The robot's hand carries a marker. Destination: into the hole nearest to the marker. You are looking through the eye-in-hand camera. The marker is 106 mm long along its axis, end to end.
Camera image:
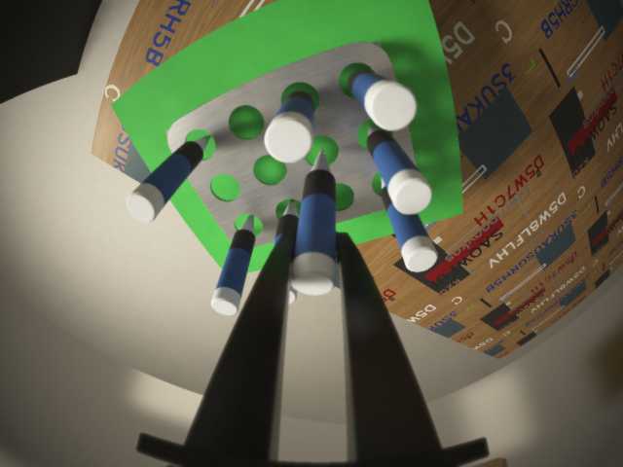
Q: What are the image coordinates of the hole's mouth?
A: (321, 152)

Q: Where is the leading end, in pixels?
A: (322, 150)

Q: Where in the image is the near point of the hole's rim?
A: (320, 135)

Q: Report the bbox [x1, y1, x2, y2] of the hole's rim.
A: [303, 135, 339, 168]

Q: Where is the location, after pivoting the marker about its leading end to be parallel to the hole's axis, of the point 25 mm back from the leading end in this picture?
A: (323, 164)

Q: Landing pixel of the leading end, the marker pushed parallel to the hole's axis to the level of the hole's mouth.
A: (322, 149)

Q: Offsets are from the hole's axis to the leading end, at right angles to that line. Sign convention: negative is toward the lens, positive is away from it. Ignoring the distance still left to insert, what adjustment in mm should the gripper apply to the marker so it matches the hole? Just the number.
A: 2

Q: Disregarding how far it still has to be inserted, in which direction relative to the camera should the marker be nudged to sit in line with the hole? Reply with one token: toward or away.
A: away

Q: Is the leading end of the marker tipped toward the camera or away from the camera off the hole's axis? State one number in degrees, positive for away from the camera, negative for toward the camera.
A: -8

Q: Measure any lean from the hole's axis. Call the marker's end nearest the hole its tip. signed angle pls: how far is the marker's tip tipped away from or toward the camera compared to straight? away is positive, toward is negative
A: -8°

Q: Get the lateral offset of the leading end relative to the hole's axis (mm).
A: 3
